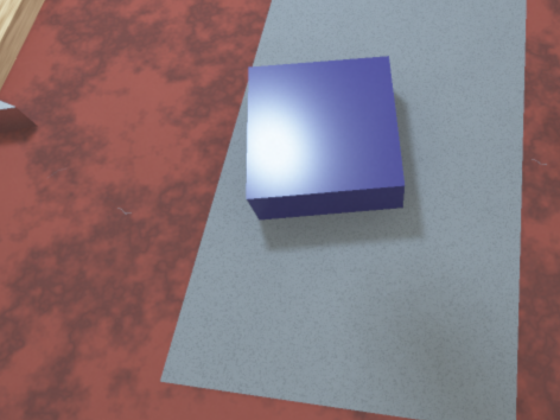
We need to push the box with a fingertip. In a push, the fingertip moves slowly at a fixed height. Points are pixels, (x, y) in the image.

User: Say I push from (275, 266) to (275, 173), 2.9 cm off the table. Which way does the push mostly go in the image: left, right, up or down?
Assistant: up

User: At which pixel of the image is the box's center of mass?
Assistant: (325, 136)

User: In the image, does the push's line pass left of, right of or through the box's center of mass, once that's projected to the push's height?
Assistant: Left of it

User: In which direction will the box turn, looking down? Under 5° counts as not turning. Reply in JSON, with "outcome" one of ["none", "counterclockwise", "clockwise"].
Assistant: {"outcome": "clockwise"}
